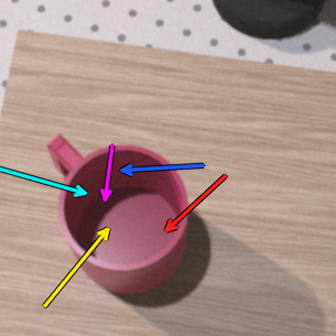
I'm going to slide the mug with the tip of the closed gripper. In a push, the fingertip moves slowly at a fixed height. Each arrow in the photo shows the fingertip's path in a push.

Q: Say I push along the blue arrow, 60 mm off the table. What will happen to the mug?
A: It slides, and turns counterclockwise by about 25° (seen from above).
